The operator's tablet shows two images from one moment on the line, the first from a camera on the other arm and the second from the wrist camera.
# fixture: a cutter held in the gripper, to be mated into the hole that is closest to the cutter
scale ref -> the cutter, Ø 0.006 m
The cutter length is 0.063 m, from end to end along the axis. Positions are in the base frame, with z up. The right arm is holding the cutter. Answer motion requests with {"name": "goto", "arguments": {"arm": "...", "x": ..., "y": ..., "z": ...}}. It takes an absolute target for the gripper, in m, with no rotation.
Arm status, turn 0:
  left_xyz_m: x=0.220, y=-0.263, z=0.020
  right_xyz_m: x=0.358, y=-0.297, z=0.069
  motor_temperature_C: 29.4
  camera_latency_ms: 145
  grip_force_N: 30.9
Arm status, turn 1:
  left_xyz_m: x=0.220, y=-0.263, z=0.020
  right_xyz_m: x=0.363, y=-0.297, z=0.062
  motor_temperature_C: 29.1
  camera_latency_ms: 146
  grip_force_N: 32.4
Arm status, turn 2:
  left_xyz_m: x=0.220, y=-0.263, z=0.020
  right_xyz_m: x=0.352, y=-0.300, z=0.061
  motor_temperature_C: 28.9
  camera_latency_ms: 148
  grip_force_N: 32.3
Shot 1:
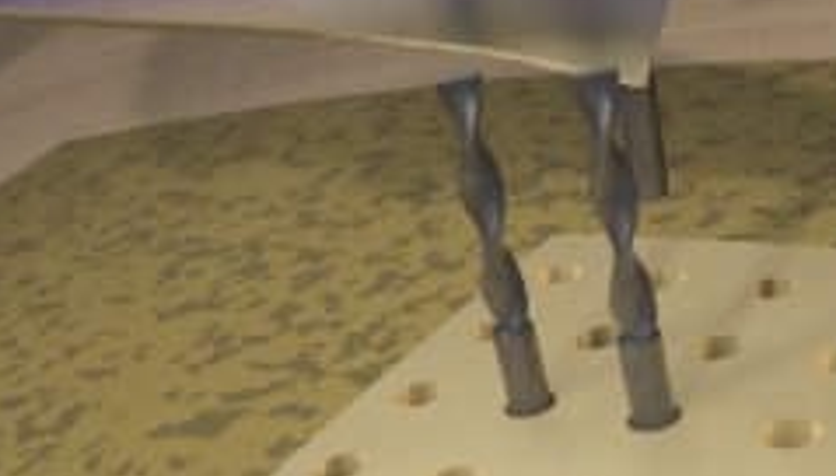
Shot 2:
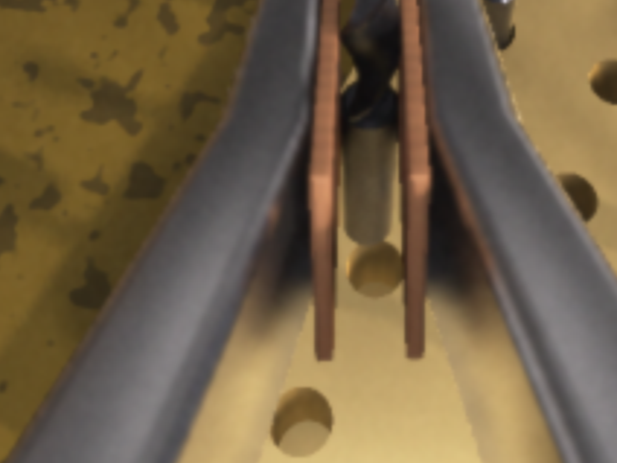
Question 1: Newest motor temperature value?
28.9 C
